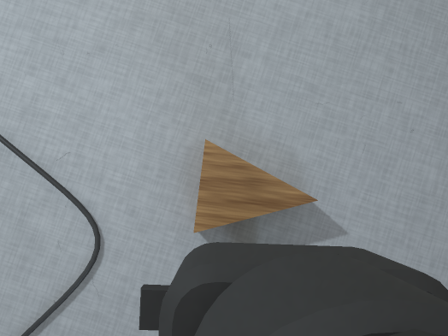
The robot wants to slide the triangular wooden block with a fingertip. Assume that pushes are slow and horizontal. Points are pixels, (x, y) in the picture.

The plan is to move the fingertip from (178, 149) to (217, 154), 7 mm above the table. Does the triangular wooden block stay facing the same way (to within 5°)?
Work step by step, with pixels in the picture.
In the picture, it goes mostly right.
The center of mass is at (238, 190).
The push's line passes above the center of mass.
Pushing right, above the center of mass, turns it clockwise.
Answer: No
